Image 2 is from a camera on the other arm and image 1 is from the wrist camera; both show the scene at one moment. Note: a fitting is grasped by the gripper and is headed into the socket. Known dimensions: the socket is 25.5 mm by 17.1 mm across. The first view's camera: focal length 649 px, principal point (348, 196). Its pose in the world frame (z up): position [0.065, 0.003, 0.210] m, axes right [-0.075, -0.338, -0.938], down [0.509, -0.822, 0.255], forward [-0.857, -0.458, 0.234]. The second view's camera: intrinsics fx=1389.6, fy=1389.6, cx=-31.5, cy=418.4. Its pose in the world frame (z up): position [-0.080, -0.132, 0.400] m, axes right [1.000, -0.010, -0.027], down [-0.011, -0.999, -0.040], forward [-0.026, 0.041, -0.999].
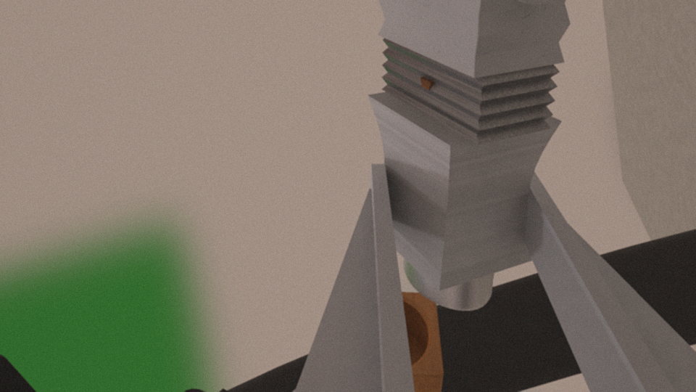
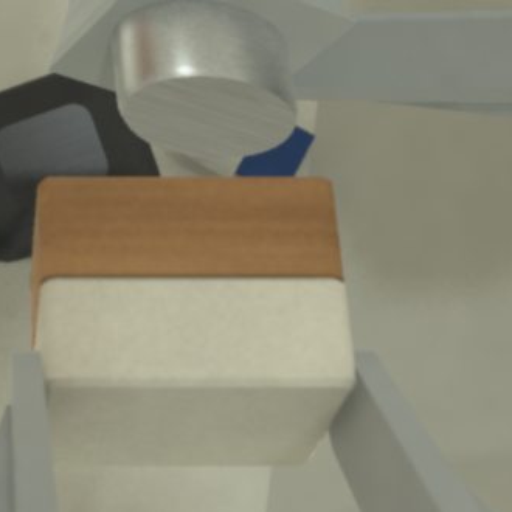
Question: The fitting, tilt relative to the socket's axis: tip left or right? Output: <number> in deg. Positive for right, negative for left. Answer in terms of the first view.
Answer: 2
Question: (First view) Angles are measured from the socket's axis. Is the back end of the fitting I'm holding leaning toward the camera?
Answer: No.
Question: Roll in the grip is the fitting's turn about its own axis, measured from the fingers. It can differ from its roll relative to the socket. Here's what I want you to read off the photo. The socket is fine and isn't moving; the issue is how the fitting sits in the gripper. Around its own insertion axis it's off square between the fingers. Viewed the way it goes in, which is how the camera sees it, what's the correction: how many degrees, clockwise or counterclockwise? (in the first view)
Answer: 27 degrees clockwise
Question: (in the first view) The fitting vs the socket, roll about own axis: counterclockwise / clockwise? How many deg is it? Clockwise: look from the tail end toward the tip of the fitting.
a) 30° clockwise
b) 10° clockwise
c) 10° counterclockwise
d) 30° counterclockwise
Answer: d
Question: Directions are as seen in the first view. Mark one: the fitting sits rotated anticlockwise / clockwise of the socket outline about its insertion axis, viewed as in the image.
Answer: anticlockwise
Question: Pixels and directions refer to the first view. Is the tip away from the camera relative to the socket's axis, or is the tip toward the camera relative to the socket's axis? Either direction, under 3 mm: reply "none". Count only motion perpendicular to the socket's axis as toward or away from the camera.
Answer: toward
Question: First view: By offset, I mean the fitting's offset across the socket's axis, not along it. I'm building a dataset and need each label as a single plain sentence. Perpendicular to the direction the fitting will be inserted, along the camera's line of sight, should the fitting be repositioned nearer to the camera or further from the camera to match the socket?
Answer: It should be repositioned further from the camera.
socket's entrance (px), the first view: (395, 329)
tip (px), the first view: (445, 280)
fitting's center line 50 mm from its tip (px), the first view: (463, 64)
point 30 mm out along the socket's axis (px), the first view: (402, 231)
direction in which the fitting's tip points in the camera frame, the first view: [0.00, 0.88, 0.47]
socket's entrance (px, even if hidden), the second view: (172, 230)
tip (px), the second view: (210, 119)
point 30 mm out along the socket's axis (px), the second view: (157, 14)
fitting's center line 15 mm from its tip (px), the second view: (196, 20)
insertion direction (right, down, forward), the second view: [0.00, 0.92, -0.40]
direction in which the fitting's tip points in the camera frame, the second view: [0.05, 0.93, -0.37]
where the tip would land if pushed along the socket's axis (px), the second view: (223, 275)
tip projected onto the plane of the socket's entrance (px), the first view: (436, 351)
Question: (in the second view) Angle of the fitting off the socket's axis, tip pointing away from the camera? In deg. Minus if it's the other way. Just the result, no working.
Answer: 2
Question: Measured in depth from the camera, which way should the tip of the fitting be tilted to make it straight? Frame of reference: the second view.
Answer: Toward the camera
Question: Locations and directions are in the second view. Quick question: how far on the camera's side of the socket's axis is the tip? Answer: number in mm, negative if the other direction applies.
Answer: -11
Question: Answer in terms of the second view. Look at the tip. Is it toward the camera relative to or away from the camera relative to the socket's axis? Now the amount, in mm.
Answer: away, 11 mm
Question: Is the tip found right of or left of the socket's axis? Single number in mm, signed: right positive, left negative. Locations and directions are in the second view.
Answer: 5
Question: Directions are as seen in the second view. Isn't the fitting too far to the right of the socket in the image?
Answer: Yes
